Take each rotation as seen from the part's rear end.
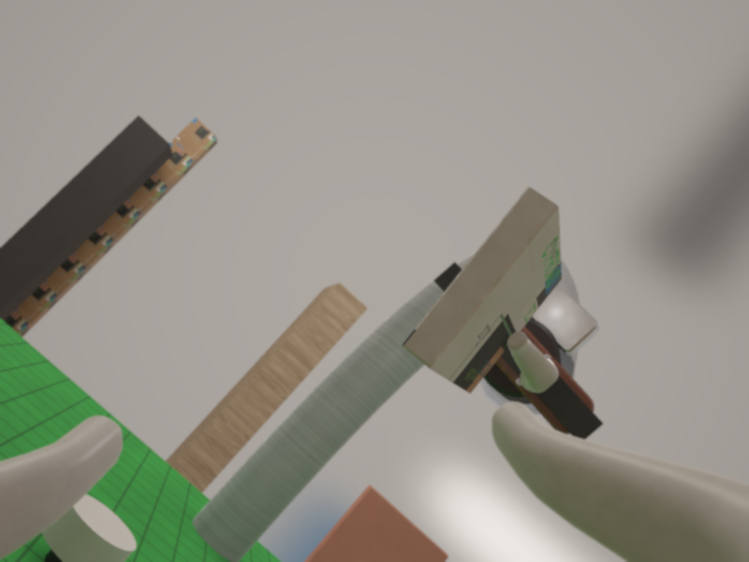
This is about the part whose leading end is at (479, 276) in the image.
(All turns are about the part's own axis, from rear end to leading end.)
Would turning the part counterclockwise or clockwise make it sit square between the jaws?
Counterclockwise
